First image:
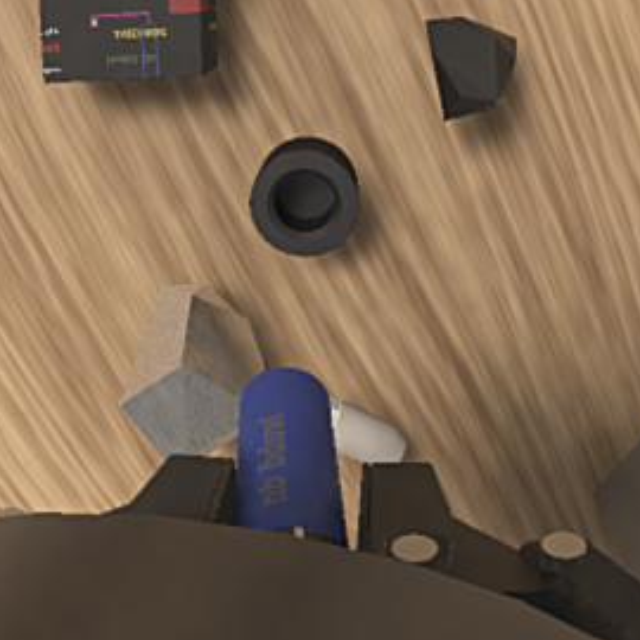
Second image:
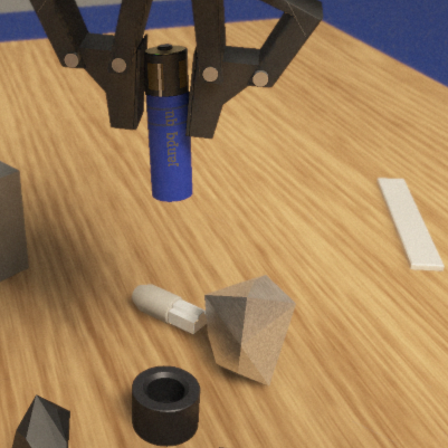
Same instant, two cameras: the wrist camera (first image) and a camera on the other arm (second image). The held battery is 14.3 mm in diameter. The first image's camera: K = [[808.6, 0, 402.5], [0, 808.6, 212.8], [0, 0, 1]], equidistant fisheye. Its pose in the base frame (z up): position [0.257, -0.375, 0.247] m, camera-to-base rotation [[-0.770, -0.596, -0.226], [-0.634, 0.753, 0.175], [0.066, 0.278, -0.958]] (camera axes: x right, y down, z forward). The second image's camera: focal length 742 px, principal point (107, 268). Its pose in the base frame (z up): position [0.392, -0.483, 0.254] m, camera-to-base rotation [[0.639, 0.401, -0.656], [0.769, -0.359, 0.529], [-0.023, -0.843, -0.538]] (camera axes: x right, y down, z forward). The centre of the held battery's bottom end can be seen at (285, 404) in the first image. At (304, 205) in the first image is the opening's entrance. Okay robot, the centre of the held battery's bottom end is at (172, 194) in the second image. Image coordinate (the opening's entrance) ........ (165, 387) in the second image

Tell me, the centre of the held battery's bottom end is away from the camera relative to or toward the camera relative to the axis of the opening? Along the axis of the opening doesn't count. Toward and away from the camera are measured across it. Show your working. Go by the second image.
The second image: tip at (172, 194), opening at (165, 387)
The first image: tip at (285, 404), opening at (304, 205)
Let g be the gap along the axis, d the offset away from the second image's camera, and s the offset to the right in the second image
s ≈ 0.5 mm
In the second image it looks 66.7 mm out along the axis: 0.75 g + 0.66 d = 66.7
In the first image it looks 31.3 mm out along the axis: 0.27 g + 0.91 d + 0.3 s = 31.3
Solving: g = 79.6 mm, d = 10.6 mm
So: away

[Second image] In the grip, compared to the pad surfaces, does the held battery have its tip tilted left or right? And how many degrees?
right, 8°

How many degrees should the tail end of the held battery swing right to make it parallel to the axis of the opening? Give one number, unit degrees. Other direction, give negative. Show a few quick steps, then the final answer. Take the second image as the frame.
Tip at (172, 194)
50 mm back along its center line: (165, 49)
If it were straight, that would be at (176, 52)
The difference has a component of 11.2 px left
At about 3.17 px/mm, that's 11.2 / 3.17 = 3.5 mm
Its tail end leans asin(3.5 / 50) = 4° that way, so its tip points right
So: +4

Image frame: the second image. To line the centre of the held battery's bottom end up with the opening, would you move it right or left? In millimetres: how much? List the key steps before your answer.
Tip at (172, 194), opening at (165, 387)
Gap along the axis ≈ 80.3 mm
Pushed straight in, it lands at (167, 370)
Its miss has a component of 1.3 px right
Scale that way ≈ 2.49 px/mm
Offset = 1.3 / 2.49 = 0.5 mm
So: left, 0.5 mm

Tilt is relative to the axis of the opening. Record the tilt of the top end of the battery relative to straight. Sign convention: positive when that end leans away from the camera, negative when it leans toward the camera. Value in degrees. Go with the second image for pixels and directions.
5°

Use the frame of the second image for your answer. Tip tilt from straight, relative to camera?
5° toward the camera.

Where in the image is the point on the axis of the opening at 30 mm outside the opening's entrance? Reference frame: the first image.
(296, 243)

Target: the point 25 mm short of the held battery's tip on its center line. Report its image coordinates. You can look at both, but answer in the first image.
(289, 508)

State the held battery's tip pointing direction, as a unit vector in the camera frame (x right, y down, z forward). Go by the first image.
[-0.14, -0.35, 0.93]

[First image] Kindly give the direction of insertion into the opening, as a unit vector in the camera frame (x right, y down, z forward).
[-0.07, -0.28, 0.96]

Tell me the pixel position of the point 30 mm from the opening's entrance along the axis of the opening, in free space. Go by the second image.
(167, 326)

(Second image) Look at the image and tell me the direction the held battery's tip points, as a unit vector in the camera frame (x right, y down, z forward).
[0.09, 0.88, 0.46]

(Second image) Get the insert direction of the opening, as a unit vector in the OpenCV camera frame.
[0.02, 0.84, 0.54]

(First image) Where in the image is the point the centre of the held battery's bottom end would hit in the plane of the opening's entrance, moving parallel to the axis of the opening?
(307, 243)

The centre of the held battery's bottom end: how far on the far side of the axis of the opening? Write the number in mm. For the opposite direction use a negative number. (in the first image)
+9.8

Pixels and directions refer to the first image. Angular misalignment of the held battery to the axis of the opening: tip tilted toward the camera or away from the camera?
toward
